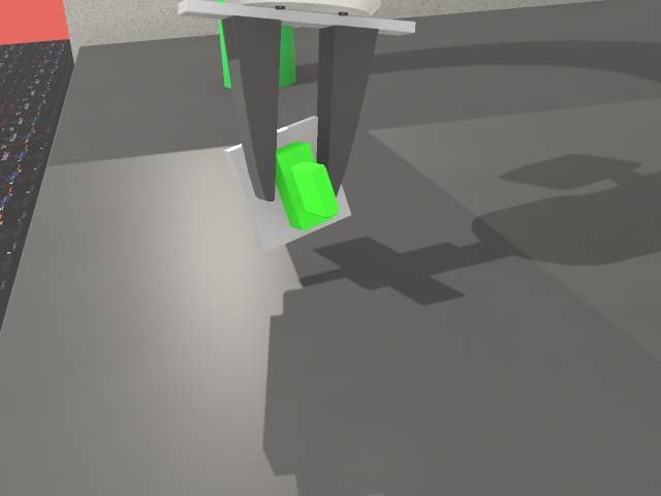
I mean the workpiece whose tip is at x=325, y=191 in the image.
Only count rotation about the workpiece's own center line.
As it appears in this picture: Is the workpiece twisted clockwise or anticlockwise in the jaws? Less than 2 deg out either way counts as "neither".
anticlockwise

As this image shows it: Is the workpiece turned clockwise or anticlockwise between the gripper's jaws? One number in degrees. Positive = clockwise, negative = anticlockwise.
-22
